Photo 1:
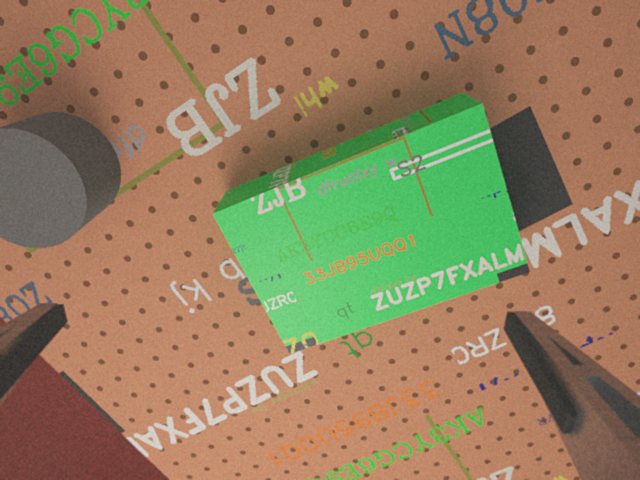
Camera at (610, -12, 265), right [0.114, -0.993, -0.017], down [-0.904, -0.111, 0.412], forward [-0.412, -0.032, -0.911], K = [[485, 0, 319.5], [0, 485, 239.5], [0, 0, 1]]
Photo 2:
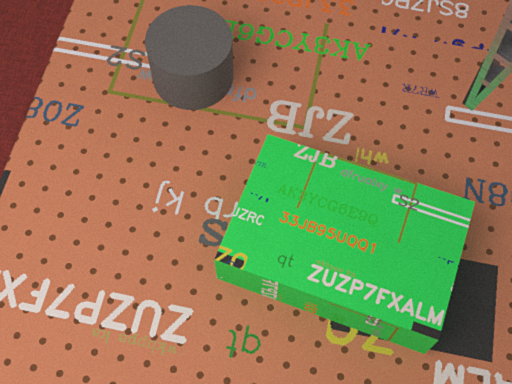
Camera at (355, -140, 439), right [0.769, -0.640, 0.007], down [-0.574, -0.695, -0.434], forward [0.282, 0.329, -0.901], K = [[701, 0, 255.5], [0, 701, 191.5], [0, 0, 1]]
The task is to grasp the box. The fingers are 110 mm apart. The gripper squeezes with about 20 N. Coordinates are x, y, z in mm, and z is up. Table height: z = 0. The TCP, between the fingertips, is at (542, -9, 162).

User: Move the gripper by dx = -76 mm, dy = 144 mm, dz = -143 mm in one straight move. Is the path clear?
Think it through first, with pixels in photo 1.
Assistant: Path of the gripper's tip: (284, 316) to (44, 261)
Height above the table: 162 mm to 19 mm
Nothing is in the way.
Answer: Yes

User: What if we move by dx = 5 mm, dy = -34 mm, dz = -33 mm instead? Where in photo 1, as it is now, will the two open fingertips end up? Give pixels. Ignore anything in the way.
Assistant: (227, 251) and (581, 256)

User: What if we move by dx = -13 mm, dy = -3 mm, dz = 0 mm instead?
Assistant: (82, 355) and (501, 363)

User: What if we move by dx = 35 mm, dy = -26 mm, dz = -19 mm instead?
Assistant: (190, 170) and (616, 176)

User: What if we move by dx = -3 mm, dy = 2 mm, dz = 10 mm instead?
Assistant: (37, 343) and (505, 352)

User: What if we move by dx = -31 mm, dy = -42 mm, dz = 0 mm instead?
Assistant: (228, 421) and (621, 429)
